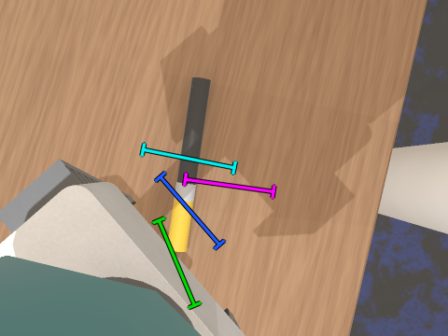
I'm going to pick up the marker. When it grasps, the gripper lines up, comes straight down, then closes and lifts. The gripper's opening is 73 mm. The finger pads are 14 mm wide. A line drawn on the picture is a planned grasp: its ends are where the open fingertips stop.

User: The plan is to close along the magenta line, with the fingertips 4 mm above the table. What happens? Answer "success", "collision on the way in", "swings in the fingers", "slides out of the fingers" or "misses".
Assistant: collision on the way in
